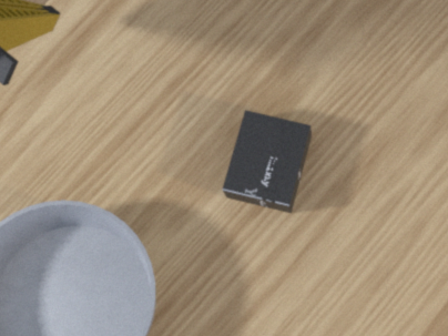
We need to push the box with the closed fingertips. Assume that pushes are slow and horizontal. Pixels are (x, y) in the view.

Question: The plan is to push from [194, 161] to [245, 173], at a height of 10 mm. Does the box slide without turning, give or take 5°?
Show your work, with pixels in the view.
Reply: In the view, it goes mostly right.
The center of mass is at [268, 162].
The push's line passes below the center of mass.
Pushing right, below the center of mass, turns it counterclockwise.
Answer: No.
